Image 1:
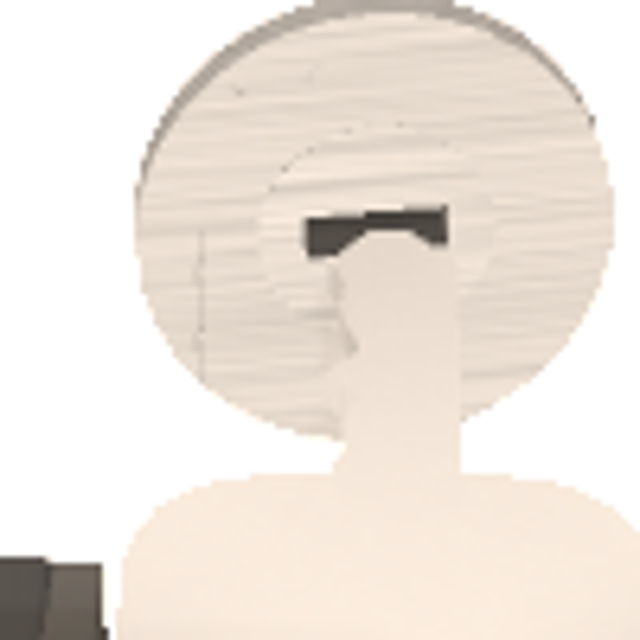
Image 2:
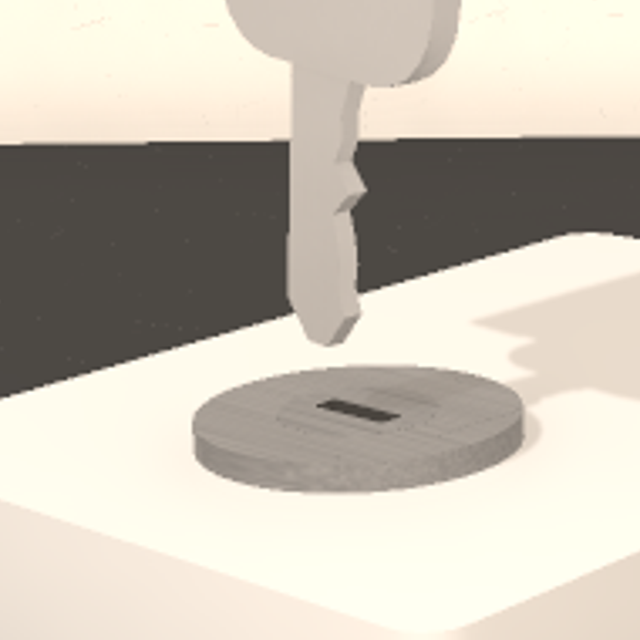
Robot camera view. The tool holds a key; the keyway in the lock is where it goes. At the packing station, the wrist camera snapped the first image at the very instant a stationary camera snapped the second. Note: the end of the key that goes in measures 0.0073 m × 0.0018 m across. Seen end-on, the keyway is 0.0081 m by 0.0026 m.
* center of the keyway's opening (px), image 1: [376, 232]
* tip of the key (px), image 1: [388, 246]
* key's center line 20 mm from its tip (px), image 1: [386, 475]
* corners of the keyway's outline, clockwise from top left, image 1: [304, 217], [448, 205], [449, 246], [305, 258]
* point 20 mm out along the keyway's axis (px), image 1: [417, 445]
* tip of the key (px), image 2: [326, 341]
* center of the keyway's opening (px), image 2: [357, 411]
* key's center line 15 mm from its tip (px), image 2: [330, 157]
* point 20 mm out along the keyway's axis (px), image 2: [345, 167]
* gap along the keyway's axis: 7 mm
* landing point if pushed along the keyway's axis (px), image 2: [330, 420]
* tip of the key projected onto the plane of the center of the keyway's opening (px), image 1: [375, 183]
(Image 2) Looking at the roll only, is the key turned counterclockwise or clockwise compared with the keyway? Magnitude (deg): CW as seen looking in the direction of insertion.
2° clockwise
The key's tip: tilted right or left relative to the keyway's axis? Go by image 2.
left
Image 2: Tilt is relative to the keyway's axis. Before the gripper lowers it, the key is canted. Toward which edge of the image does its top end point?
Right
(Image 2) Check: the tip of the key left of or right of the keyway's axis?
left
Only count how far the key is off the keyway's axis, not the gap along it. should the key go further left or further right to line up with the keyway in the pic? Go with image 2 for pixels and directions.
further right
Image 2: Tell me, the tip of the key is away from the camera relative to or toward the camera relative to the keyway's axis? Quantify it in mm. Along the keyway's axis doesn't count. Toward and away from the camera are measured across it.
2 mm toward
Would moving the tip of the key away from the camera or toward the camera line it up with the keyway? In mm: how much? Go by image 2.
2 mm away
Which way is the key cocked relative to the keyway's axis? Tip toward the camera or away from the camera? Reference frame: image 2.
away
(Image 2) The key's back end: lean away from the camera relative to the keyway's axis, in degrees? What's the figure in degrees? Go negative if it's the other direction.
-5
